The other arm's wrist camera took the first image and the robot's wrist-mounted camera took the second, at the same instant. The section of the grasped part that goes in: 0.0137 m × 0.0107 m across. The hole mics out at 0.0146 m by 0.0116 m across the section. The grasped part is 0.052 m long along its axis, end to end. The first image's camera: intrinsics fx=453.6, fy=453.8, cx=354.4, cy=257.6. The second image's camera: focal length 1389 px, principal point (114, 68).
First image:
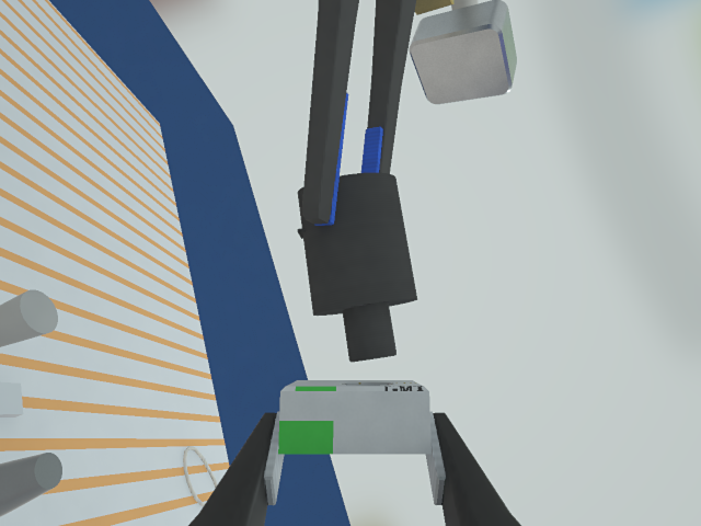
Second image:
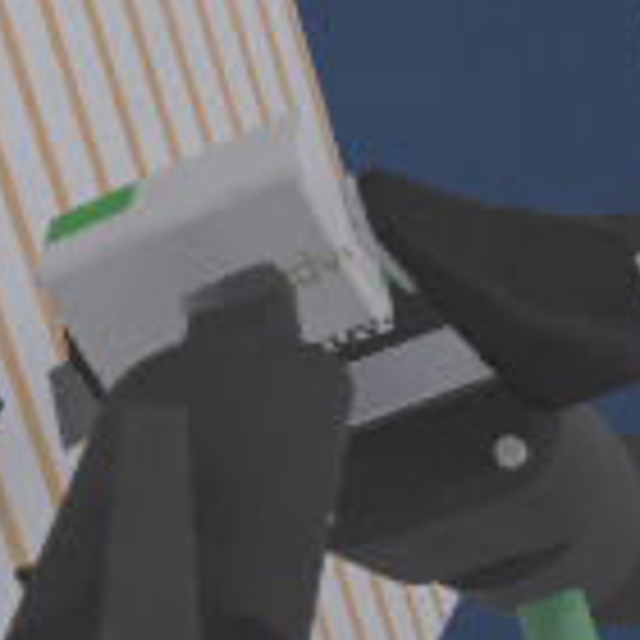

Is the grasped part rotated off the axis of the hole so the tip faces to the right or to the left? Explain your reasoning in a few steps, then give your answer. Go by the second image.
Tip at (247, 325)
30 mm back along its center line: (194, 500)
If it were straight, that would be at (234, 491)
The difference has a component of 39.1 px to the left
At about 9.9 px/mm, that's 39.1 / 9.9 = 3.9 mm
Its tail end leans asin(3.9 / 30) = 7° that way, so its tip points to the right
Final answer: right
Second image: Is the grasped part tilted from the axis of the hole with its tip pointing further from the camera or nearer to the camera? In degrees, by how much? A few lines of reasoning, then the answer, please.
If it were straight, the grasped part would be seen about 33° from end-on
It's seen about 38° from end-on
Its tail end leans 38 - 33 = 5° further from the camera, so its tip points nearer to the camera
Final answer: nearer, 5°
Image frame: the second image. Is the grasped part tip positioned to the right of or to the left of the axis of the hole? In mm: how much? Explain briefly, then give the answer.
Tip at (247, 325), hole at (239, 306)
Gap along the axis ≈ 6.7 mm
Pushed straight in, it lands at (249, 296)
Its miss has a component of 8.9 px to the right
Scale that way ≈ 8.03 px/mm
Offset = 8.9 / 8.03 = 1.1 mm
Final answer: right, 1.1 mm
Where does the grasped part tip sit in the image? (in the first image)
(373, 358)
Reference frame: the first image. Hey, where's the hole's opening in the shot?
(367, 383)
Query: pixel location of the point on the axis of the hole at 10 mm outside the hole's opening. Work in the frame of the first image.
(366, 346)
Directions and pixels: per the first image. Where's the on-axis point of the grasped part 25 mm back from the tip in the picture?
(360, 272)
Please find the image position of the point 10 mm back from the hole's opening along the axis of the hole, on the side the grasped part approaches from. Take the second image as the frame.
(235, 352)
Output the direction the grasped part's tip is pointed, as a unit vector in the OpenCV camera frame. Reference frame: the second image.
[0.26, -0.43, 0.86]
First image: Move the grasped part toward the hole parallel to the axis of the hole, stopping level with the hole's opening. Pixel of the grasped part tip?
(373, 383)
